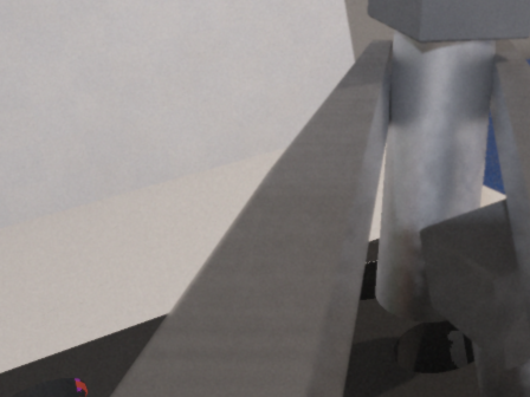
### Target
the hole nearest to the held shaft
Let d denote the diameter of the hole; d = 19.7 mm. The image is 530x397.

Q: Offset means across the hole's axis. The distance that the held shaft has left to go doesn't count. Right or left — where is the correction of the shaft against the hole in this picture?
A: Right
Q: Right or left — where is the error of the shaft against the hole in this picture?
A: Left
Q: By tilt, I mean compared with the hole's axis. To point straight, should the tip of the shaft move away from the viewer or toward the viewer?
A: toward
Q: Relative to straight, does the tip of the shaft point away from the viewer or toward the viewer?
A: away
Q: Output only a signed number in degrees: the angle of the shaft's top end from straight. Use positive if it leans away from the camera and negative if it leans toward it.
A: -5.2
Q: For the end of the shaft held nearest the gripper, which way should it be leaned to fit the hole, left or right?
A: left
